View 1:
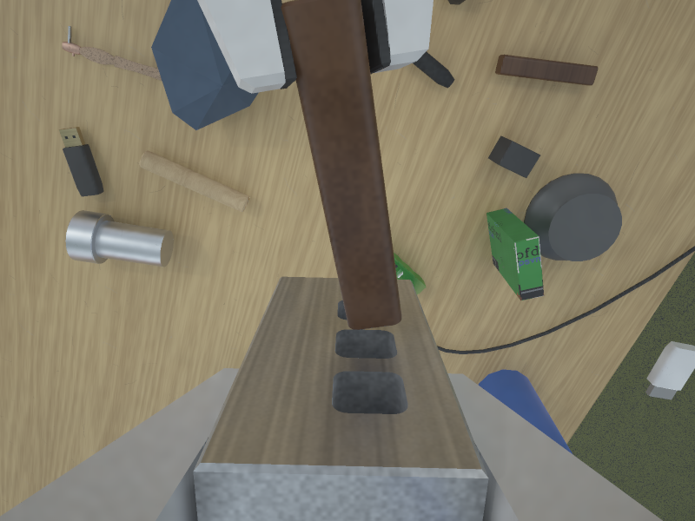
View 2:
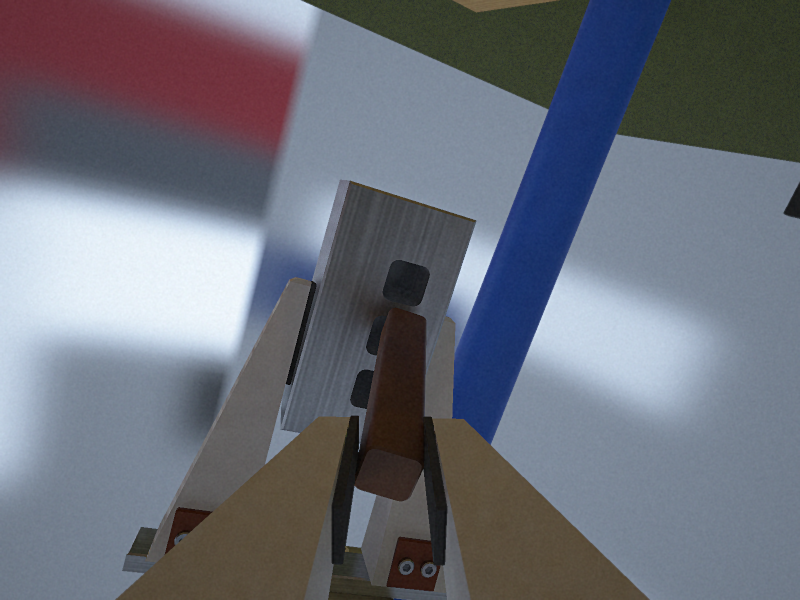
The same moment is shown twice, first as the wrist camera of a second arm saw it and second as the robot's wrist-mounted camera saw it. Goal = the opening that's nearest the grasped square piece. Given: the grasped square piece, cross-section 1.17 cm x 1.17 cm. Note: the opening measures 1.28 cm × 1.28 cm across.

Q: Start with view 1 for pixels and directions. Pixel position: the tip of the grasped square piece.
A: [374, 311]

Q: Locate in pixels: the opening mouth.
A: [365, 343]

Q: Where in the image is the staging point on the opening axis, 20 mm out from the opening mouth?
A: [369, 253]

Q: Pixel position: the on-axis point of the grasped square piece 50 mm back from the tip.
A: [333, 73]

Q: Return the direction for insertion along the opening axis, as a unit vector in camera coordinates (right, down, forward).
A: [-0.02, 0.95, 0.30]

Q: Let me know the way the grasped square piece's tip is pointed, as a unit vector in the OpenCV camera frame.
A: [0.16, 0.84, 0.52]

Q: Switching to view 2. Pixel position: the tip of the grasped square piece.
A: [403, 327]

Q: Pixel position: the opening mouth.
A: [389, 338]

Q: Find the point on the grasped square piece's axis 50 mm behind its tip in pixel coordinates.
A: [392, 437]

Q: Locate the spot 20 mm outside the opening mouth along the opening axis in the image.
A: [402, 360]

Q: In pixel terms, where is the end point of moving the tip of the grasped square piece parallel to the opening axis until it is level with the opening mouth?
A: [400, 323]

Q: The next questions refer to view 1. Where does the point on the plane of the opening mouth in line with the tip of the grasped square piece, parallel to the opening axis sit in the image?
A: [373, 332]

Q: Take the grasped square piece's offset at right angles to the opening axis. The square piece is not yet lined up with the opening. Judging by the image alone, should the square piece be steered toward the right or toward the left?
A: Toward the left

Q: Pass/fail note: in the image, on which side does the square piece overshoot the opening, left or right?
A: Right

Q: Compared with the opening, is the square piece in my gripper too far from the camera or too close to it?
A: It's too far from the camera.

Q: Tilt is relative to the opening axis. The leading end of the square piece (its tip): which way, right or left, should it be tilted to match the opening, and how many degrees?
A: Left, 9.8°

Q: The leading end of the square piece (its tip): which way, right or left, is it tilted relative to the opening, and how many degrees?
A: Right, 9.8°

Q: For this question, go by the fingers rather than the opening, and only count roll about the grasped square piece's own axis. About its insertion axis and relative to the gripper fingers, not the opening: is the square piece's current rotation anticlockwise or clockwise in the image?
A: clockwise

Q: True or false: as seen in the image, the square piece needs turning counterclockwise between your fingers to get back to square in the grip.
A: True

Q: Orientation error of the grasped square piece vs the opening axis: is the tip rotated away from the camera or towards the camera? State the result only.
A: Away

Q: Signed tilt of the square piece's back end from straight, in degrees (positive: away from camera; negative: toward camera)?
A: -15.4°
